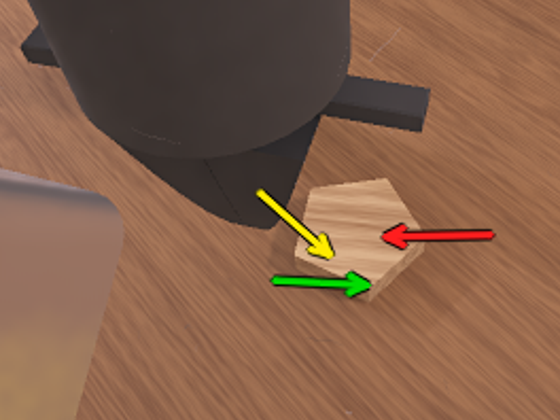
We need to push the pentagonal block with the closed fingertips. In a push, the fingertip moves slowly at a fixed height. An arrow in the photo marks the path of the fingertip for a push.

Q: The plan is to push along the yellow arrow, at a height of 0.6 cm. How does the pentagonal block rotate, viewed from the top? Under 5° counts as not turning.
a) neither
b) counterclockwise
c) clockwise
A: b
